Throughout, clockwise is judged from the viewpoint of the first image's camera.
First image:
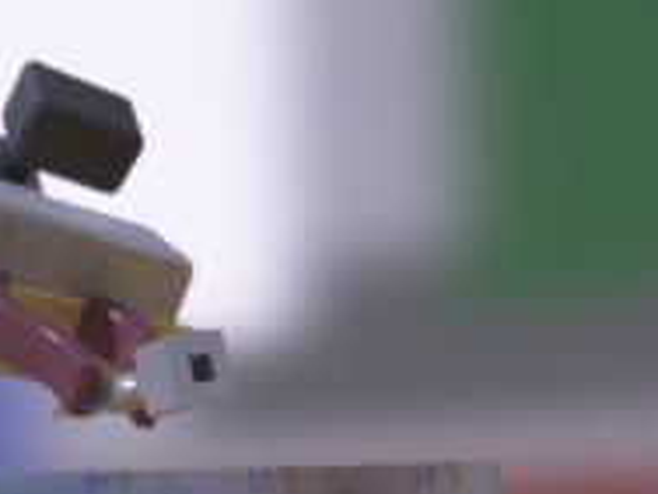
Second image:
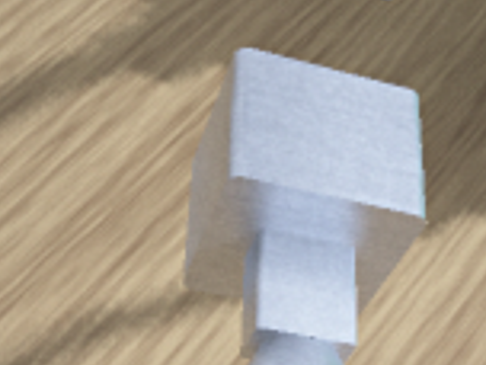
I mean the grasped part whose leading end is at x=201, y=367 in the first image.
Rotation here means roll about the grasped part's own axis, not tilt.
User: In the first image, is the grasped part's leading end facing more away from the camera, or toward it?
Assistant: toward

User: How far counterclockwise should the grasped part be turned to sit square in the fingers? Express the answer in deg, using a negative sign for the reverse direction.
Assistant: -19
